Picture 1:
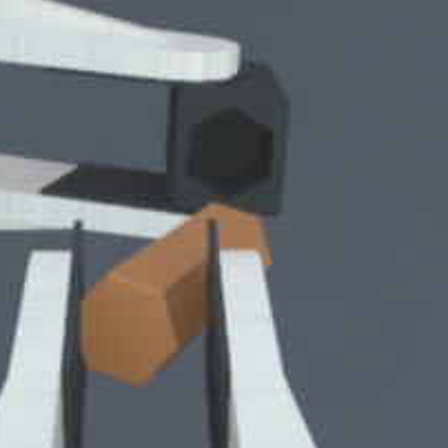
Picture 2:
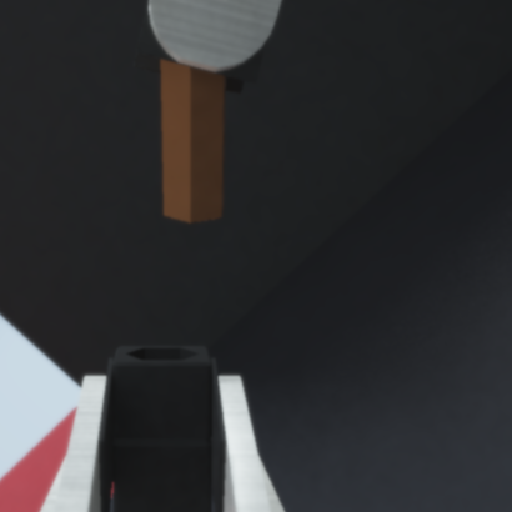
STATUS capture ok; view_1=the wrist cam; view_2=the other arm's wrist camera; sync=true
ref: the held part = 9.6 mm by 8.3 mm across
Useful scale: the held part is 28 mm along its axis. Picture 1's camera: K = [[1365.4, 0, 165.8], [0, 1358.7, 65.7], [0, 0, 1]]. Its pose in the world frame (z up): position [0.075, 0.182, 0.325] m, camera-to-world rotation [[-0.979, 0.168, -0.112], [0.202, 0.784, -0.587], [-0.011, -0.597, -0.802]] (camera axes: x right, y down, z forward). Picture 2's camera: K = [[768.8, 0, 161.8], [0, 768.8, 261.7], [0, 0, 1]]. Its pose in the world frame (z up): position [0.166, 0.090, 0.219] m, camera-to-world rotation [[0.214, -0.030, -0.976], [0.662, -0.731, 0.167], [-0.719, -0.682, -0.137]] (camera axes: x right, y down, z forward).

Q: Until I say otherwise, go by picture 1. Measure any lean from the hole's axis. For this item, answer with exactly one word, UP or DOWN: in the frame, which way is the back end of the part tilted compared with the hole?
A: UP

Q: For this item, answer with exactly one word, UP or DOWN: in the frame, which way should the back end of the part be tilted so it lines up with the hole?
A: DOWN

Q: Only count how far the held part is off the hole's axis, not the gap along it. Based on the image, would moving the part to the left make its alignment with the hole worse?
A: Yes

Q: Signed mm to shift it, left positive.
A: -2 mm

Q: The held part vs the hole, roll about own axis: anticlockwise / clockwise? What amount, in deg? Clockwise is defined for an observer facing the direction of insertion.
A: anticlockwise, 22°

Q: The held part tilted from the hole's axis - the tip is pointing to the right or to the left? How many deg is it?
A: right, 21°

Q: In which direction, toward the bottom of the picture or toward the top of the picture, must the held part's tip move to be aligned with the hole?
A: up

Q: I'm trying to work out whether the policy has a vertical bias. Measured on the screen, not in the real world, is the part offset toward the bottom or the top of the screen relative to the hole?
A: Bottom

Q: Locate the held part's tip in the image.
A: (226, 248)

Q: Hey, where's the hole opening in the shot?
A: (229, 153)

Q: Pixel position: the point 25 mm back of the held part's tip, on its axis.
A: (136, 320)

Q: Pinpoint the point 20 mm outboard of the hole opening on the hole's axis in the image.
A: (244, 199)

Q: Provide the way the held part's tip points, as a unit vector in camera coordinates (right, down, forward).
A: [0.34, -0.11, 0.93]

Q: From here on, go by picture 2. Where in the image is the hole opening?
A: (162, 353)

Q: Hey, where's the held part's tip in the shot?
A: (194, 210)

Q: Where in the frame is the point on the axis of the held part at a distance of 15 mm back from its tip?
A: (194, 110)

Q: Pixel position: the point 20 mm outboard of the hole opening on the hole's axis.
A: (162, 221)

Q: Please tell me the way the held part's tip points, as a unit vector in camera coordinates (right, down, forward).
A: [0.02, 0.90, 0.44]

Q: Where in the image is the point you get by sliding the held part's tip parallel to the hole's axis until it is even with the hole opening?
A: (193, 355)

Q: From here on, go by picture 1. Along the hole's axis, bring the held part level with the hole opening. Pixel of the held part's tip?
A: (213, 192)
